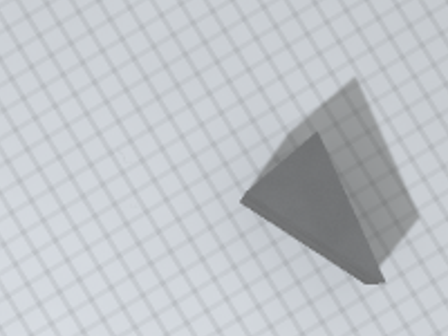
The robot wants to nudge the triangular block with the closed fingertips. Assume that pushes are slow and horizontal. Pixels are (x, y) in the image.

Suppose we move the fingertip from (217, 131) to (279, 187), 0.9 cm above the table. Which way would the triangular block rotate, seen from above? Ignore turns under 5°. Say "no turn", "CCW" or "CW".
no turn
